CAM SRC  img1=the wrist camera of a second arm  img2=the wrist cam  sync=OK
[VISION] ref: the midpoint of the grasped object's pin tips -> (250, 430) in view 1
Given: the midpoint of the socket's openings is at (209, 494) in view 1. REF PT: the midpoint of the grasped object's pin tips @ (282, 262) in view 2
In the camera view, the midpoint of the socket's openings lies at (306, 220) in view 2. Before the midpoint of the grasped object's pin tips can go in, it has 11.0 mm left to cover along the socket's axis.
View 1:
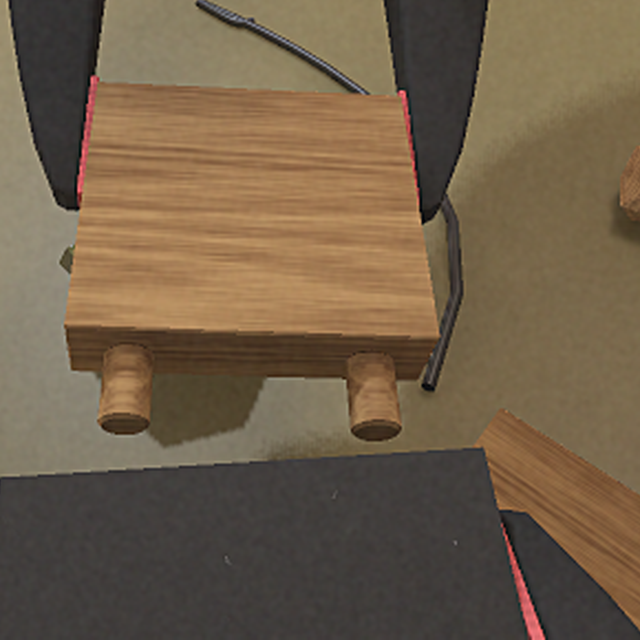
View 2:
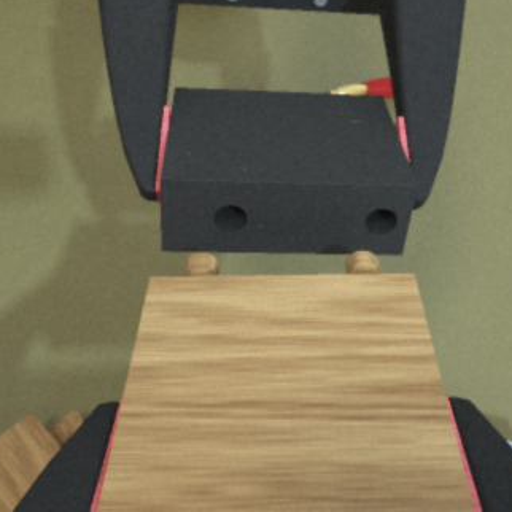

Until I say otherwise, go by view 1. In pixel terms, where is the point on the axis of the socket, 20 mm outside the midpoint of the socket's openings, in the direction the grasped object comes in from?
(204, 366)
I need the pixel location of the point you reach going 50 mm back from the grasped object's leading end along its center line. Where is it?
(248, 177)
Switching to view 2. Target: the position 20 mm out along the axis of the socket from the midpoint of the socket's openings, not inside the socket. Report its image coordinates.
(314, 274)
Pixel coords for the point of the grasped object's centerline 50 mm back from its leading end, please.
(284, 447)
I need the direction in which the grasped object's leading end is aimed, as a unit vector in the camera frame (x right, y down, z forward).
[-0.01, -0.51, 0.86]
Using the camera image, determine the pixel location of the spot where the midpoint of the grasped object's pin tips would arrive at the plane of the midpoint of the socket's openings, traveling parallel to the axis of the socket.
(279, 233)
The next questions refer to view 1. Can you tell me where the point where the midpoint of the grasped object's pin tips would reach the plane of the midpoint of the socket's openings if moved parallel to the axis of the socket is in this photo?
(255, 501)
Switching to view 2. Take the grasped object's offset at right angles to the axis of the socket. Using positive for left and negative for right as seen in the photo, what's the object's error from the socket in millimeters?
+7.6 mm
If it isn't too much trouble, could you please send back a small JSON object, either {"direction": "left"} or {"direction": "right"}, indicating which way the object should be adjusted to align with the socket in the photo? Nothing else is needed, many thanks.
{"direction": "right"}
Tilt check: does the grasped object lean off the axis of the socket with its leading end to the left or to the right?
Right
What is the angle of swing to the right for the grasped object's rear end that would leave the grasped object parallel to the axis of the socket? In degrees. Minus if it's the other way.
3
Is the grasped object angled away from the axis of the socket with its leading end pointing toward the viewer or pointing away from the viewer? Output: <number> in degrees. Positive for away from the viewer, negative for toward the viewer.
0
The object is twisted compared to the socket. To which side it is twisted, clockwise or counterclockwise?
Counterclockwise
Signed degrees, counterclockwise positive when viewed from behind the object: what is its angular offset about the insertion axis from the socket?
+5
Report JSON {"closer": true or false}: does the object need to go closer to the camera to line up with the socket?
{"closer": true}
